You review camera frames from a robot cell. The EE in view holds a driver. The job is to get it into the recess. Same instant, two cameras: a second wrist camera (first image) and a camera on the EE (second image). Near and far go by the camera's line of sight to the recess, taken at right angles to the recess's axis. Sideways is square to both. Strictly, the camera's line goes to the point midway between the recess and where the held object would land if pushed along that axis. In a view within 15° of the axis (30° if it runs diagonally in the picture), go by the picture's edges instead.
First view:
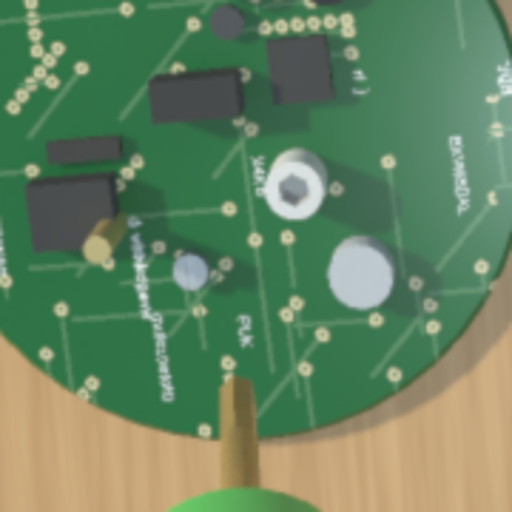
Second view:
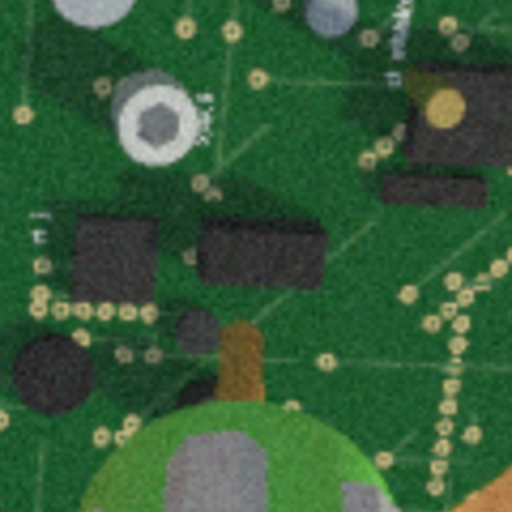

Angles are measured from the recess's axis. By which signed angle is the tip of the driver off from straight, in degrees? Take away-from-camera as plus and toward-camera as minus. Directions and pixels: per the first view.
+5°
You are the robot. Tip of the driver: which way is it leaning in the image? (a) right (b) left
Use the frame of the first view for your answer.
b
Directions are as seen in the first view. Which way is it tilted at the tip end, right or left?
left
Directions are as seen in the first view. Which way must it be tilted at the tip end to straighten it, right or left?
right
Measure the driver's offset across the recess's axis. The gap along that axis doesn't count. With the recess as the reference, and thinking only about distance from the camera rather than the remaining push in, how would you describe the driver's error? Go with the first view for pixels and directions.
Closer to the camera than the target
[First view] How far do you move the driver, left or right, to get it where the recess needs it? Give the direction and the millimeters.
1.9 mm left
